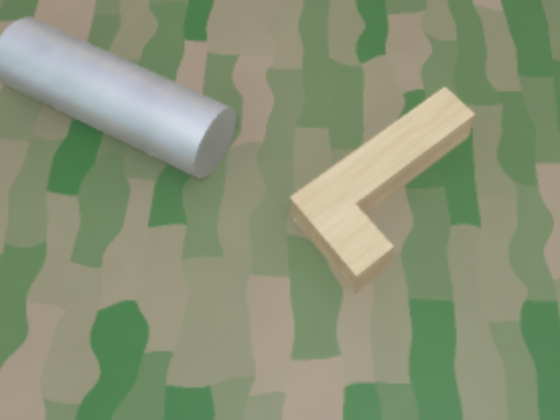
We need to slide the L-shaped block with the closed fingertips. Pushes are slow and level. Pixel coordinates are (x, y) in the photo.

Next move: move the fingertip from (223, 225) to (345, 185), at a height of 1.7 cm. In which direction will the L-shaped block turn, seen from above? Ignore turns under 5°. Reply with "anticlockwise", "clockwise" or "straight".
straight
